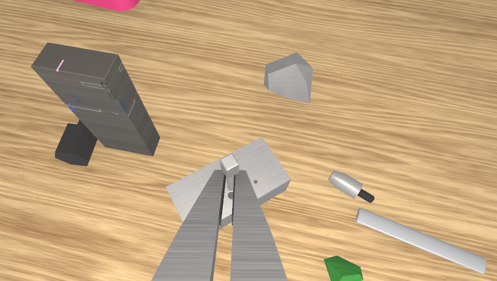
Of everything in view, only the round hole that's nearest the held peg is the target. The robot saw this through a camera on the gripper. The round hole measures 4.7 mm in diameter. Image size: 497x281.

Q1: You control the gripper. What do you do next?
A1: It's lined up and straight, so slide it straight in.
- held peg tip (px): (231, 187)
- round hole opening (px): (231, 195)
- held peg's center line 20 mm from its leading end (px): (230, 174)
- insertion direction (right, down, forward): [-0.03, 0.46, 0.89]
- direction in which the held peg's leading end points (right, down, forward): [-0.03, 0.46, 0.89]
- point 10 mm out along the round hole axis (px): (231, 190)
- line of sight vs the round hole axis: 16.7°
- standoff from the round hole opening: 15.7 mm
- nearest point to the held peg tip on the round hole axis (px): (231, 187)
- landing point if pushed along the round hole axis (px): (231, 195)
